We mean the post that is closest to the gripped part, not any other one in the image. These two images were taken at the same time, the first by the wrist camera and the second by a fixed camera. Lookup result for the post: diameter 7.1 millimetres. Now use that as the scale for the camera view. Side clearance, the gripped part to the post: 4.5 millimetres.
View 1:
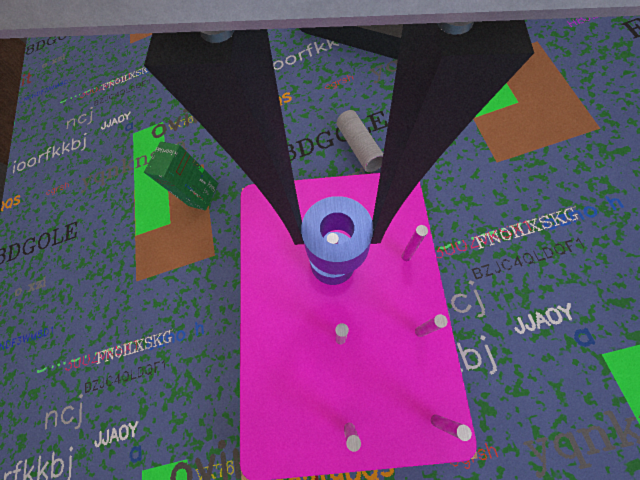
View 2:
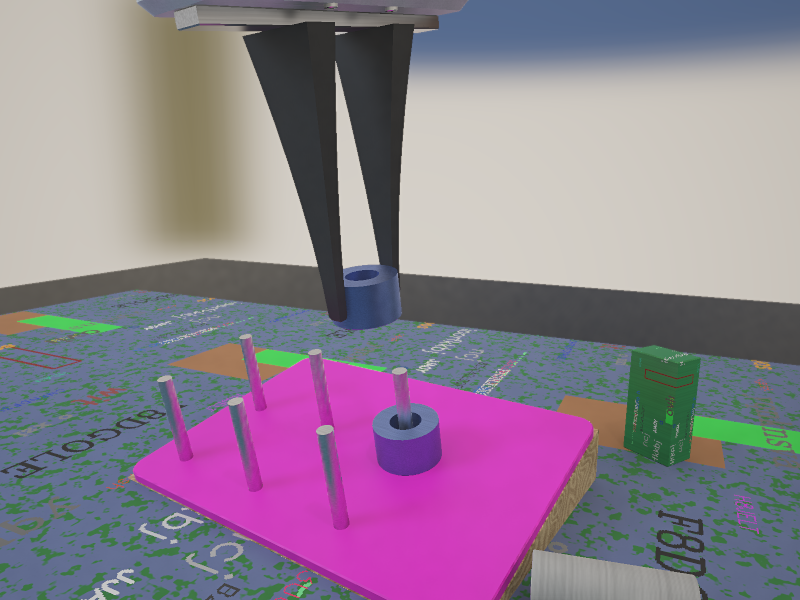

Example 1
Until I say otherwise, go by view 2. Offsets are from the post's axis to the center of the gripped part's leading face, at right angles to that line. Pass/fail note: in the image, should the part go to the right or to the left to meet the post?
To the right
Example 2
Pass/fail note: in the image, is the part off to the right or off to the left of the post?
Off to the left
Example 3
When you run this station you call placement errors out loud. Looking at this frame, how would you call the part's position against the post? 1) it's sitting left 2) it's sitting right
1
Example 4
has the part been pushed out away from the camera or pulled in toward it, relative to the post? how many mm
pushed out away from the camera, 8 mm
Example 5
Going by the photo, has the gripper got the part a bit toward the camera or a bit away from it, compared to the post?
A bit away from the camera, 8 mm.
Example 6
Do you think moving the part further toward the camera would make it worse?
No
